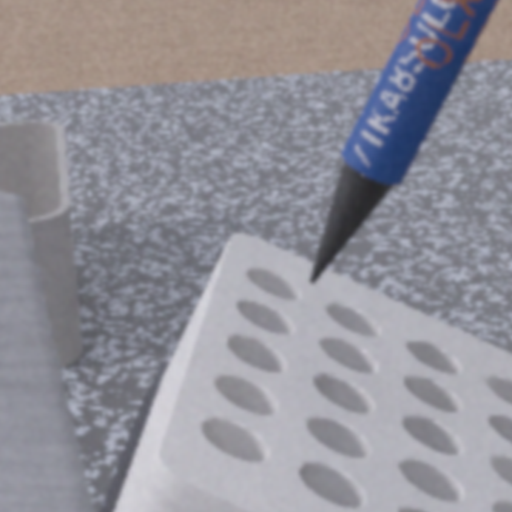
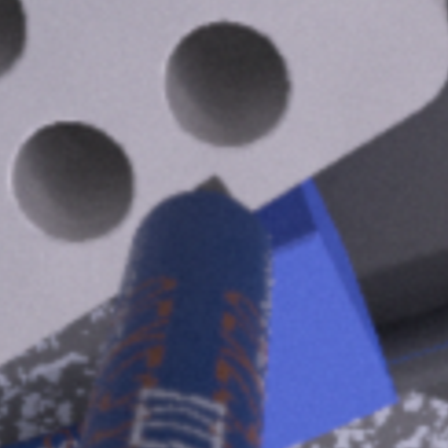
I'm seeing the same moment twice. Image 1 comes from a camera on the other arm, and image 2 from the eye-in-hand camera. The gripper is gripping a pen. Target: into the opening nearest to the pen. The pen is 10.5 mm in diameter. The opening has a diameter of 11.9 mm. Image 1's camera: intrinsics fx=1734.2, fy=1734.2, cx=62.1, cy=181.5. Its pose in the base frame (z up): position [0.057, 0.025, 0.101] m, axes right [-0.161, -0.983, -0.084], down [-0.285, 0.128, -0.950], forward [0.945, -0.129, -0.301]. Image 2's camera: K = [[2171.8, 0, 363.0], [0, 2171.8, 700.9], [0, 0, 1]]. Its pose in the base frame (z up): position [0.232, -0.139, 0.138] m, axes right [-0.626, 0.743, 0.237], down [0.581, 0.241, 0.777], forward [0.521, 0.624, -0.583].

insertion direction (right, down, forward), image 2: [0.00, -0.50, 0.87]
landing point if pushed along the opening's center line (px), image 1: [232, 439]
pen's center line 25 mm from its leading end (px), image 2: [200, 274]
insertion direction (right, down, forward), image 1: [-0.37, 0.85, 0.37]
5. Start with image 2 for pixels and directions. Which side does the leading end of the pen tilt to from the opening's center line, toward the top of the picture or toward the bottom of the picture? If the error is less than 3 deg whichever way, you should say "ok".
ok
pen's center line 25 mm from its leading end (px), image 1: [381, 149]
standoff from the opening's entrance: 31.4 mm
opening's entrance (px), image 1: [234, 438]
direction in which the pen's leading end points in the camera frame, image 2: [-0.02, -0.48, 0.88]
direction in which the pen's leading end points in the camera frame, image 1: [-0.37, 0.84, 0.39]
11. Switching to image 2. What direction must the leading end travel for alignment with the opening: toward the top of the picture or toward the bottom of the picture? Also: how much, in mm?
0.1 mm down
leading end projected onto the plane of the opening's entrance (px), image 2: [234, 85]
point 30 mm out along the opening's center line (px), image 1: [310, 288]
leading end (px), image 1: [311, 282]
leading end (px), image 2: [215, 181]
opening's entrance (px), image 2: [226, 86]
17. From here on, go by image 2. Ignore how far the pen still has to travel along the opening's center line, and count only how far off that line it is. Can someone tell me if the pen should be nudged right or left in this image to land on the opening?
It should be nudged left.
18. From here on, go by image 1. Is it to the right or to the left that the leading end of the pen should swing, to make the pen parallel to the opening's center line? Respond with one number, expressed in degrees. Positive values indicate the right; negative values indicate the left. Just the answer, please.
1
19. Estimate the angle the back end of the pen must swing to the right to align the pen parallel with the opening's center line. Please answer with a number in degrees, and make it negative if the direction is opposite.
-1
